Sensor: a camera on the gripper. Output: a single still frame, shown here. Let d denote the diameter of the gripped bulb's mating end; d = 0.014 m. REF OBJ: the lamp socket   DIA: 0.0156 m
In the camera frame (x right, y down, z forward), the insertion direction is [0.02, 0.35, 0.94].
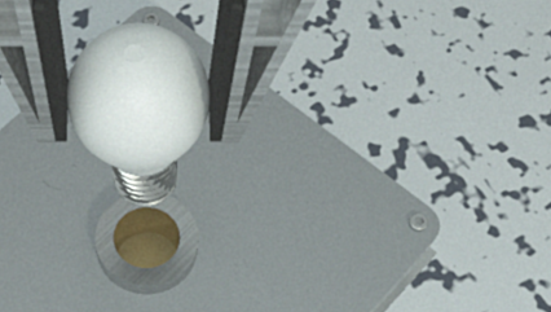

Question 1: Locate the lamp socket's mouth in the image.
(146, 237)

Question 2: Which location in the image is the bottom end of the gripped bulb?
(145, 179)

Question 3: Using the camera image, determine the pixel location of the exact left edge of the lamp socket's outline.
(113, 238)

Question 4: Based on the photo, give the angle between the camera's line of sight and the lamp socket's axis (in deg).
24.9

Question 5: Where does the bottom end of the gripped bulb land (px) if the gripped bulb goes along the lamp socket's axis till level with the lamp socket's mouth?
(146, 215)

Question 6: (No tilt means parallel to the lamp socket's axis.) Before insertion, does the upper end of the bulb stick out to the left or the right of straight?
left

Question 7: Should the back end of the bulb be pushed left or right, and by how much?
Right, 1.7°

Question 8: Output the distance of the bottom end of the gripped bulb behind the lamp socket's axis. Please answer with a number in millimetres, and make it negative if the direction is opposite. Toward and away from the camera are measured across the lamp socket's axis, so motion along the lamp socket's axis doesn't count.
5.7

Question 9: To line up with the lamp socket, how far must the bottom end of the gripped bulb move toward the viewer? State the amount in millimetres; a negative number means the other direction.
5.7
